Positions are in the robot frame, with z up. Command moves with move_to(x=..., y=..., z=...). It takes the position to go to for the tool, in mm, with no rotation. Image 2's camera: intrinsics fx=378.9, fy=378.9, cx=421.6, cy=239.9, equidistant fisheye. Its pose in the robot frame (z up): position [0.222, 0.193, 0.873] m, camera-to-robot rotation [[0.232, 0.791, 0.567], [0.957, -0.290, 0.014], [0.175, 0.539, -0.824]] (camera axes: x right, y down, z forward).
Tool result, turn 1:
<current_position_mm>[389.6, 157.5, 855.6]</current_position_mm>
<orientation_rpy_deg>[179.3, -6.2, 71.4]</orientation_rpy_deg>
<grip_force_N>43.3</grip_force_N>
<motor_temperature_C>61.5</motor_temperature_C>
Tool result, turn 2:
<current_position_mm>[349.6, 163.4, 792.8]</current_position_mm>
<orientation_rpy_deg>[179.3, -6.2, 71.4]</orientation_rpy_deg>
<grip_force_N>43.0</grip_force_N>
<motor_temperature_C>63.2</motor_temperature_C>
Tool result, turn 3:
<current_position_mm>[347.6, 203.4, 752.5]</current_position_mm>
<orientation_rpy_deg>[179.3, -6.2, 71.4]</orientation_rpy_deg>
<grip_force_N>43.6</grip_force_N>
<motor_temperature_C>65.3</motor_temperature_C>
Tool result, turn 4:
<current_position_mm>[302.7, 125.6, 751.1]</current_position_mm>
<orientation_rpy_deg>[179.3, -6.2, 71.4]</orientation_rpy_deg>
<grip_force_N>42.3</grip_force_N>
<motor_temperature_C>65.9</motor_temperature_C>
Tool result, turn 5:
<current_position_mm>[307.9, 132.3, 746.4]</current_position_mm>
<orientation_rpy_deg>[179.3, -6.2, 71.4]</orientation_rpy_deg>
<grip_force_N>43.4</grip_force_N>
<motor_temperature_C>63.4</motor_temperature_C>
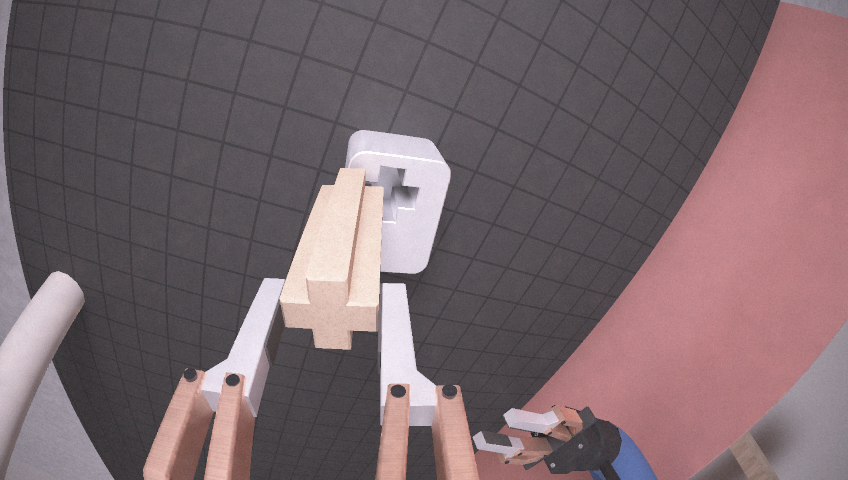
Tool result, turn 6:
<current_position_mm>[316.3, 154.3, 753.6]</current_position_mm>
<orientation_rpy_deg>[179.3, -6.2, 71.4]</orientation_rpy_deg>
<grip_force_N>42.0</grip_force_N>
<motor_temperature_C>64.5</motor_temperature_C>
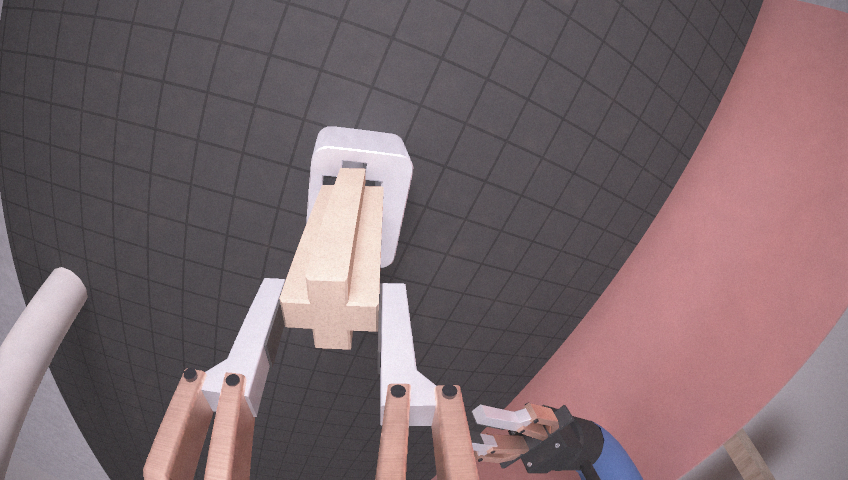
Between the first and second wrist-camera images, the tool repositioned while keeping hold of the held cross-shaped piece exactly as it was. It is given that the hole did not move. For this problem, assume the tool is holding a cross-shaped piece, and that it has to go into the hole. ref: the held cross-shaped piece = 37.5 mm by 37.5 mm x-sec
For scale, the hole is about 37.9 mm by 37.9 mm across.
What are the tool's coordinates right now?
[316.3, 154.3, 753.6]

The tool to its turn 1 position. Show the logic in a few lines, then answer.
Now at [316.3, 154.3, 753.6]
Move by [73.3, 3.2, 102.0]
x: 316.3 + 73.3 = 389.6
y: 154.3 + 3.2 = 157.5
z: 753.6 + 102.0 = 855.6
Answer: move_to(x=389.6, y=157.5, z=855.6)
